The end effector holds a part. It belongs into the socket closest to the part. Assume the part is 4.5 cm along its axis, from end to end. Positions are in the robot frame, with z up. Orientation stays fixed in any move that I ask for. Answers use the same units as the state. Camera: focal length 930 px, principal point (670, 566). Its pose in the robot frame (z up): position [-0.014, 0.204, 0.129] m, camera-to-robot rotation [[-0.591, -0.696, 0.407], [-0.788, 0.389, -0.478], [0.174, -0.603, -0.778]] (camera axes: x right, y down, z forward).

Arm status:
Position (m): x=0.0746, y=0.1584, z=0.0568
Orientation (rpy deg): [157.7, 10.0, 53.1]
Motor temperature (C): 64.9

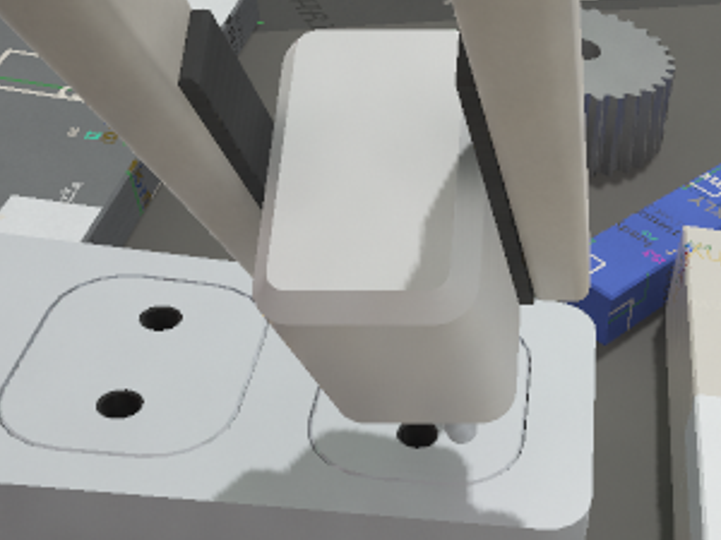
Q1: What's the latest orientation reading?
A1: [157.7, 10.0, 53.1]
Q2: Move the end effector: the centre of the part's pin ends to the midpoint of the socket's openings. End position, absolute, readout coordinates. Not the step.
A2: x=0.0819, y=0.1612, z=0.0482
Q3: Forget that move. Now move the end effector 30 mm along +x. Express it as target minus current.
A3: x=0.0300, y=0.0000, z=0.0000
